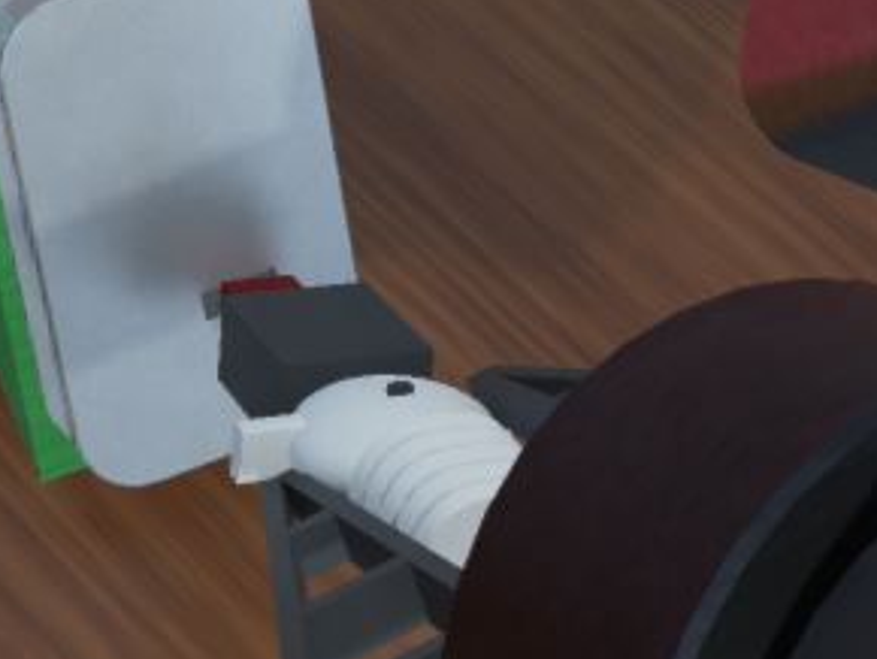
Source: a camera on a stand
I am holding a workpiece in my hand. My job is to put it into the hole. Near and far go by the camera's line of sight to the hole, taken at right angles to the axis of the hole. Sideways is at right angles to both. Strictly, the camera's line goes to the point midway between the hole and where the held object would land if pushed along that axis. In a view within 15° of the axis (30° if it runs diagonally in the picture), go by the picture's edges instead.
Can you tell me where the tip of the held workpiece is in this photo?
(255, 289)

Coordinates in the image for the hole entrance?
(240, 294)

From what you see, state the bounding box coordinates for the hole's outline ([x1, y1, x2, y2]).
[200, 266, 280, 321]

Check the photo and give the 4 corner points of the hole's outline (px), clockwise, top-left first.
(200, 293), (274, 266), (280, 294), (205, 321)

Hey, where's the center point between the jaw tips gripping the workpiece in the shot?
(384, 437)

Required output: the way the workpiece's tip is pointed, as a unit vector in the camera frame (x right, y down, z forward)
[-0.37, -0.21, 0.91]

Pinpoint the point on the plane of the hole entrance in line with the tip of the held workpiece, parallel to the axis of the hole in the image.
(251, 286)

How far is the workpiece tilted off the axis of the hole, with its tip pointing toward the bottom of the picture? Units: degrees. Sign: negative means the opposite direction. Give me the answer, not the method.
-2

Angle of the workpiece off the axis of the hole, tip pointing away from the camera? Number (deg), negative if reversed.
0

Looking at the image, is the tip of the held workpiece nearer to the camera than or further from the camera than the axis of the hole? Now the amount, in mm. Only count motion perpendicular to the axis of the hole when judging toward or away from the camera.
0.4 mm further

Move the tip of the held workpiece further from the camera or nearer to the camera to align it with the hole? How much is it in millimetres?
0.4 mm nearer

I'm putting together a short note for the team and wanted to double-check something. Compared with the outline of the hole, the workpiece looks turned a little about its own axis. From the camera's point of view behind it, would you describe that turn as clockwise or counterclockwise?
Clockwise

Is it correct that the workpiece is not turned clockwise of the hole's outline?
No

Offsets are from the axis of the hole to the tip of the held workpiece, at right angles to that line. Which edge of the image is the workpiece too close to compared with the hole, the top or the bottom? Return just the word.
top

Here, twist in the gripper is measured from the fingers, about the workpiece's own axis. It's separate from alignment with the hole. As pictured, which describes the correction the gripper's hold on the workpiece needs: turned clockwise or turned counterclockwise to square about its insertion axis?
It needs to be turned counterclockwise.
